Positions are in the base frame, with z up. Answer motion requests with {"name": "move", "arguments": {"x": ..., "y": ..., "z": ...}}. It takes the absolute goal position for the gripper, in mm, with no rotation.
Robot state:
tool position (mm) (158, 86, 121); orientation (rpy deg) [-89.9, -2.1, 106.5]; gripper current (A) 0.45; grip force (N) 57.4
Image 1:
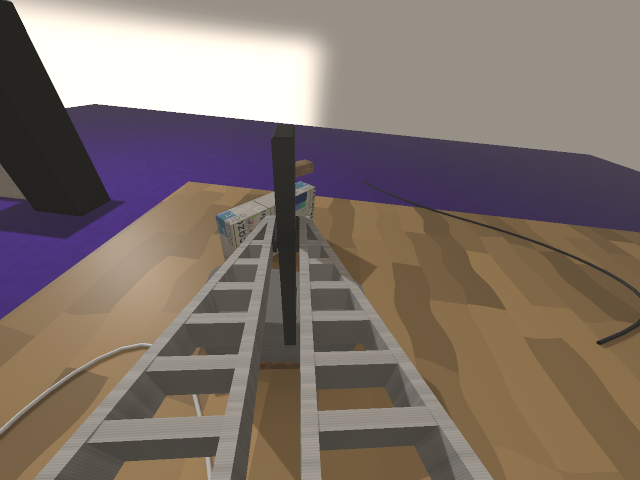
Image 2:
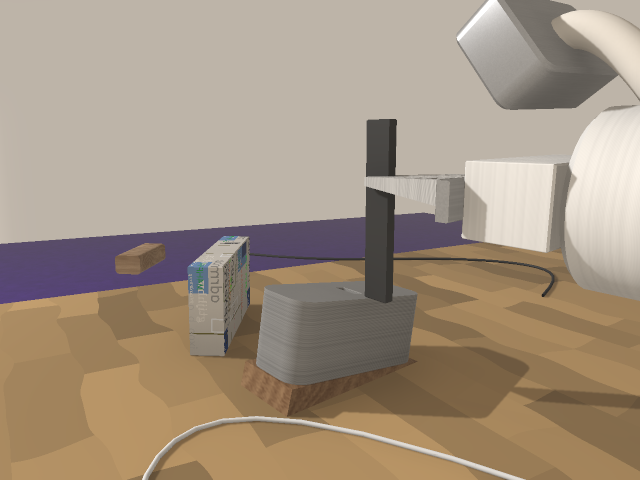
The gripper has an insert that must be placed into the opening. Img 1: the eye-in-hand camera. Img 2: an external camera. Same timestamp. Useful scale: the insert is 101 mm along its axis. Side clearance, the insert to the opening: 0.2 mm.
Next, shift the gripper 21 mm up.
{"name": "move", "arguments": {"x": 158, "y": 86, "z": 142}}
